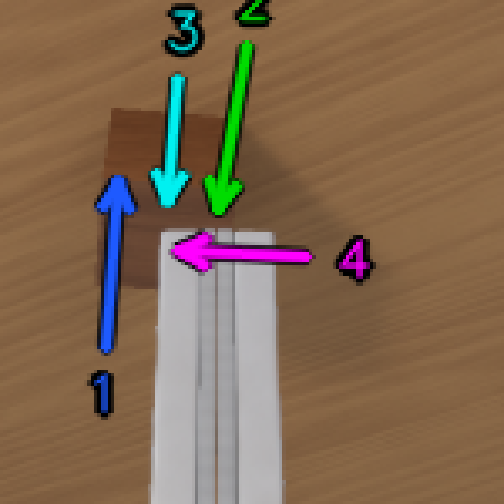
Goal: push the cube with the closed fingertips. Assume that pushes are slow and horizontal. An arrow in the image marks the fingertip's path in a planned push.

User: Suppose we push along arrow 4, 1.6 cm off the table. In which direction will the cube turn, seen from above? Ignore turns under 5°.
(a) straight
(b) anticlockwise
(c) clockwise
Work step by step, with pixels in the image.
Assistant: The push goes from [306, 256] to [178, 250].
In the image, it goes mostly left.
The center of mass is at [167, 199]. Projected to the push's height, it's at [166, 207].
The push's line passes below the center of mass.
Pushing left, below the center of mass, turns it clockwise.
Answer: c
